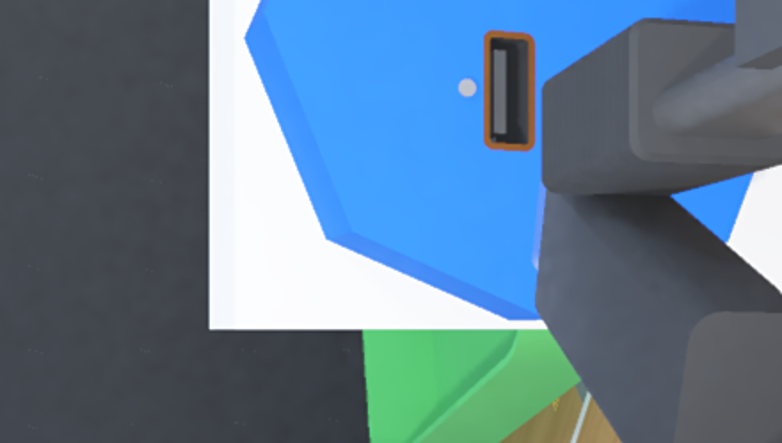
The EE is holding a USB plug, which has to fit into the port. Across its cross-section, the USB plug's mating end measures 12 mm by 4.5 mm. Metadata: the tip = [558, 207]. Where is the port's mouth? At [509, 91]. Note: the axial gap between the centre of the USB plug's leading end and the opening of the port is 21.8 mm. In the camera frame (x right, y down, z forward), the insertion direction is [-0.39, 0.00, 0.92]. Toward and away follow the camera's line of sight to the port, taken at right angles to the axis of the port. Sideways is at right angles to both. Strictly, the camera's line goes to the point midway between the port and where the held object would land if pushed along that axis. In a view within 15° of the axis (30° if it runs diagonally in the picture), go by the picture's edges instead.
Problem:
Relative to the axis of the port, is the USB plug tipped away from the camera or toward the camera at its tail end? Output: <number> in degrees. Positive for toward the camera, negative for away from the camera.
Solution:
+14
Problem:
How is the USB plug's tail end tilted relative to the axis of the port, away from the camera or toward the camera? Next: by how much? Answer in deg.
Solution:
Toward, 14°
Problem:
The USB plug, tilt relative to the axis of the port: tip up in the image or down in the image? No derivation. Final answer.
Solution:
Up
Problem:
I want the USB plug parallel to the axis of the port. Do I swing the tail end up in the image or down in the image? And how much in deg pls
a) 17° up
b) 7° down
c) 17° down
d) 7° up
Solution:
a
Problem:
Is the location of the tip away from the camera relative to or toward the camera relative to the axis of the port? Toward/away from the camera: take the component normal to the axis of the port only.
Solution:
Toward
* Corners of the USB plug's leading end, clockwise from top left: [542, 148], [586, 150], [573, 264], [530, 263]
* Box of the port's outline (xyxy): [489, 36, 528, 145]
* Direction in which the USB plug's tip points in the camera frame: [-0.26, -0.35, 0.90]
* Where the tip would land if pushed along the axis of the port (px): [490, 223]
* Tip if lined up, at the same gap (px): [579, 57]
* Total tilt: 21°
